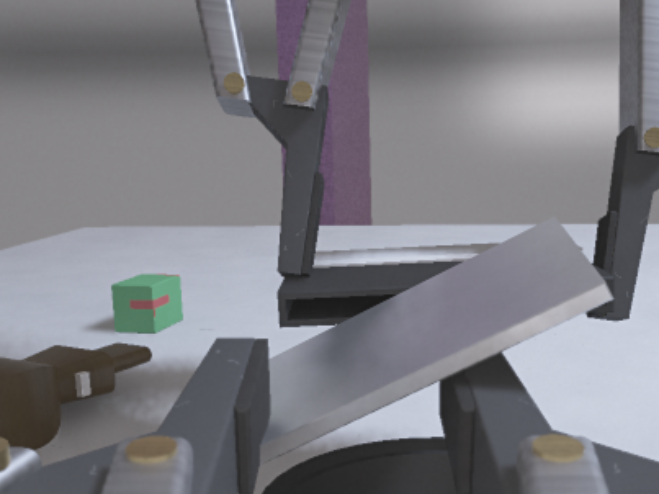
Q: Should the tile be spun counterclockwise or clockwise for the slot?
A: Clockwise

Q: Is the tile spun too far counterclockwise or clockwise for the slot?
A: Counterclockwise

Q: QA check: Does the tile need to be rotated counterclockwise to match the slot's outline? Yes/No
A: No

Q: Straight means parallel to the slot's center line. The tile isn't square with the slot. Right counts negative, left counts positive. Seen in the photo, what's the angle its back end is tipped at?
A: 8°

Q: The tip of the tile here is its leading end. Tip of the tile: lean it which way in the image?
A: Left

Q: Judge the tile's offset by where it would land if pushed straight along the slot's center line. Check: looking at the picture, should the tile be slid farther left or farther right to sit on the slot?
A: Farther right

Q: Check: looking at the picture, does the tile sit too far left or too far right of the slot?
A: Too far left

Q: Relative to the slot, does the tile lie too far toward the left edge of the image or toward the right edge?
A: It lies too far toward the left edge.

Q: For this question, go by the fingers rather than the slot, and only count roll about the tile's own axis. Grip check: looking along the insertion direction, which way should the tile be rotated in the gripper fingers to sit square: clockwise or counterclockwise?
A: Clockwise

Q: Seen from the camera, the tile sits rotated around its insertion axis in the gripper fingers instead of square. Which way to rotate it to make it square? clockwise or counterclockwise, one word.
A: clockwise

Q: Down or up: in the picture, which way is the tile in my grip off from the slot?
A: up

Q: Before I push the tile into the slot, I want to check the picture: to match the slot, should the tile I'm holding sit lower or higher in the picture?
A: lower
